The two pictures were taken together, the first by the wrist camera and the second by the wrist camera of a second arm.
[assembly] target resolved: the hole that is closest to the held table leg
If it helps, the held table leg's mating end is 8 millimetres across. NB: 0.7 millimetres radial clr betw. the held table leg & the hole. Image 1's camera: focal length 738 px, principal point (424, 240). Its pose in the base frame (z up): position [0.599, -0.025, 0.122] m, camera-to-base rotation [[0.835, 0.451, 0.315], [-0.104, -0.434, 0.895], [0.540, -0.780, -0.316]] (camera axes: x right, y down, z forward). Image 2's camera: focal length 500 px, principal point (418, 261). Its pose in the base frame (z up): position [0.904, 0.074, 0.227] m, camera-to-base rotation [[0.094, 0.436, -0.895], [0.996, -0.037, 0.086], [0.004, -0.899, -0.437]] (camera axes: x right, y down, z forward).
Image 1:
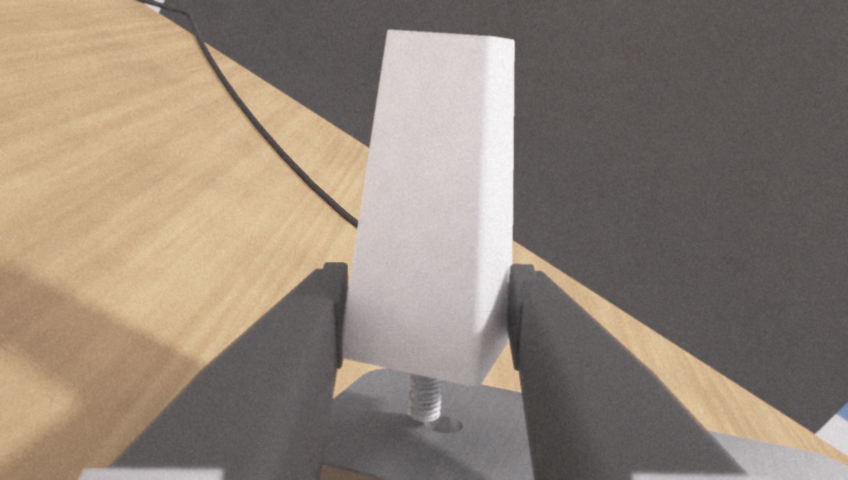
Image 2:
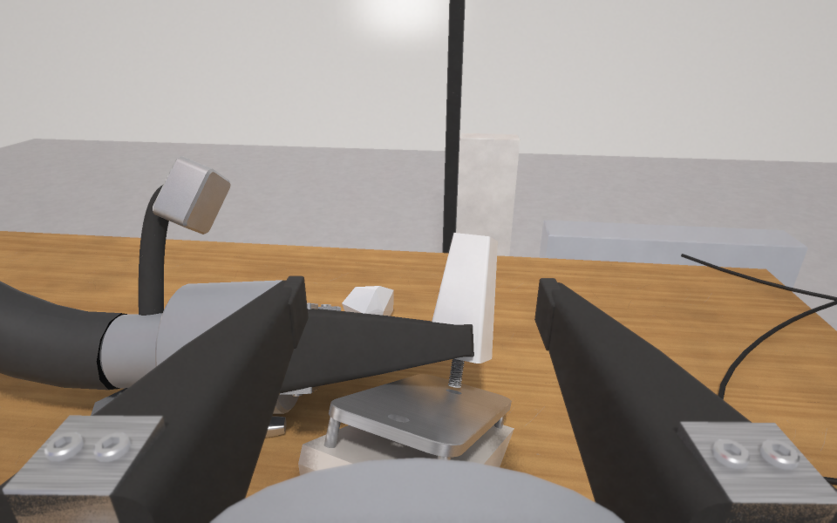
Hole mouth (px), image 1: (443, 424)
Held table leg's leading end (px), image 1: (423, 414)
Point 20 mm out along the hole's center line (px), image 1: (450, 346)
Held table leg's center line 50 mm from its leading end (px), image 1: (439, 213)
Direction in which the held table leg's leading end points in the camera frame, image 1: [-0.07, 0.97, 0.25]
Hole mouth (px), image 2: (453, 391)
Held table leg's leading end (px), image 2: (454, 386)
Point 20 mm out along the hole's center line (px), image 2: (460, 357)
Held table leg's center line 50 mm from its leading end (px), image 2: (466, 302)
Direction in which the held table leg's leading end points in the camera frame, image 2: [-0.15, 0.99, -0.04]
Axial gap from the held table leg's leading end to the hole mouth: 2 mm
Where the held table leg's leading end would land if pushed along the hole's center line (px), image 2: (453, 389)
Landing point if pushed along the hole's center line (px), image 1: (423, 422)

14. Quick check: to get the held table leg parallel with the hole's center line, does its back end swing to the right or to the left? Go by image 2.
Right

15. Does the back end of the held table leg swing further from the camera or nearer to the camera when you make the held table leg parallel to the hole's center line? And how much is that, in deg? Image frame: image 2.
Nearer, 0.3 degrees

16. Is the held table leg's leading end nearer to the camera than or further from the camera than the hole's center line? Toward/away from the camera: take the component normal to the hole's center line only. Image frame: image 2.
Further

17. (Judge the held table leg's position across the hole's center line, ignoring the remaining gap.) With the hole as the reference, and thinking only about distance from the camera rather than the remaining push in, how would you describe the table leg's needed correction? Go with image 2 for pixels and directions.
Closer to the camera
